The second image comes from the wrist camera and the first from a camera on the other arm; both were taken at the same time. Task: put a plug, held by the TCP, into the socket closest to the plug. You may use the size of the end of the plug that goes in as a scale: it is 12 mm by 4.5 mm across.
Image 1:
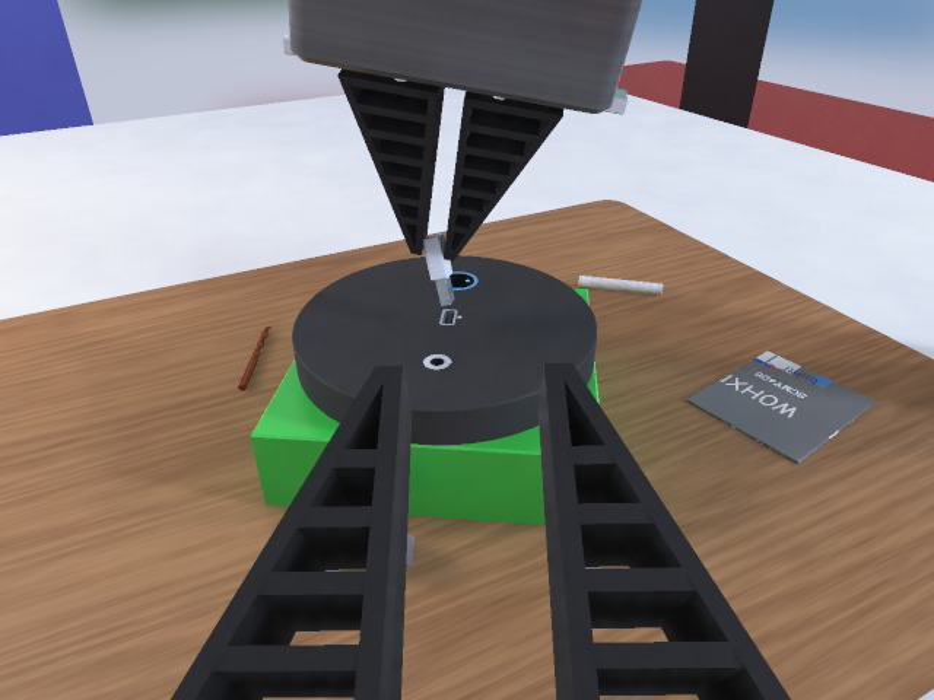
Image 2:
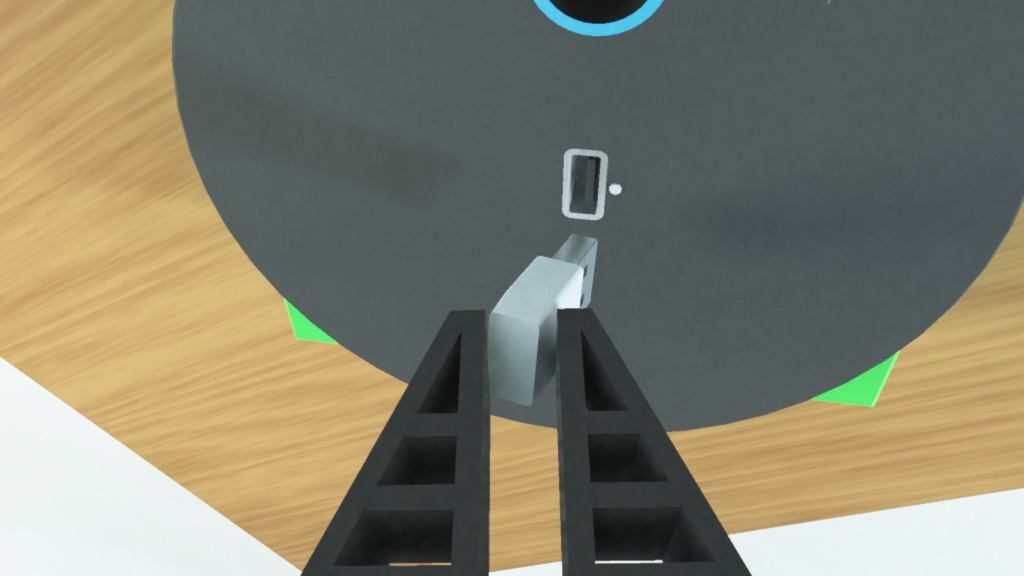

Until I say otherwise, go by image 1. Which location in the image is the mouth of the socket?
[448, 317]
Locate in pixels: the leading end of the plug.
[448, 302]
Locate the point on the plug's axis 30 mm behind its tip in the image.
[433, 237]
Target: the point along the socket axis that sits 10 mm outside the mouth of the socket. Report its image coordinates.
[448, 298]
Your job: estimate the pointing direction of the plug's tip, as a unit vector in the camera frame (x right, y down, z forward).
[0.21, 0.94, 0.25]
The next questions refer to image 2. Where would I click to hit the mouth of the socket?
[584, 185]
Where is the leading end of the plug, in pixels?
[581, 268]
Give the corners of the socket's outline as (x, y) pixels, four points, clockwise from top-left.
[571, 154], [601, 156], [596, 214], [568, 212]
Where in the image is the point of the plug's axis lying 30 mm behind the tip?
[511, 359]
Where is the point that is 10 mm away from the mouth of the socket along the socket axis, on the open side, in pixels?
[578, 223]
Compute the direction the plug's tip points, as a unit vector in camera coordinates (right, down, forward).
[0.38, -0.44, 0.81]
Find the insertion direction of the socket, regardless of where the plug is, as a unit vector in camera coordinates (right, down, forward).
[0.16, -0.70, 0.70]
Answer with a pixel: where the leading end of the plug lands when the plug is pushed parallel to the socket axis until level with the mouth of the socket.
[588, 221]
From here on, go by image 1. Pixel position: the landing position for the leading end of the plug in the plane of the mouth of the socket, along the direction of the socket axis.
[448, 325]
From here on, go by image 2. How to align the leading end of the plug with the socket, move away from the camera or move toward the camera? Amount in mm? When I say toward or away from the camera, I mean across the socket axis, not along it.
Toward, 7.8 mm
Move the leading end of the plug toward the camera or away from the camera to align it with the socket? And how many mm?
Toward, 7.8 mm
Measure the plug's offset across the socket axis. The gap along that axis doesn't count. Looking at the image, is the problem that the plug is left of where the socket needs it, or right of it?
It's right of it.
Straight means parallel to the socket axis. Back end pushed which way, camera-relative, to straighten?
Away from the camera.
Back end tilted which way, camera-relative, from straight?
Toward the camera.
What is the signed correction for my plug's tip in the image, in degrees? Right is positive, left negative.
-15°
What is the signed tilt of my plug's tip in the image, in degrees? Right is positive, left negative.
15°
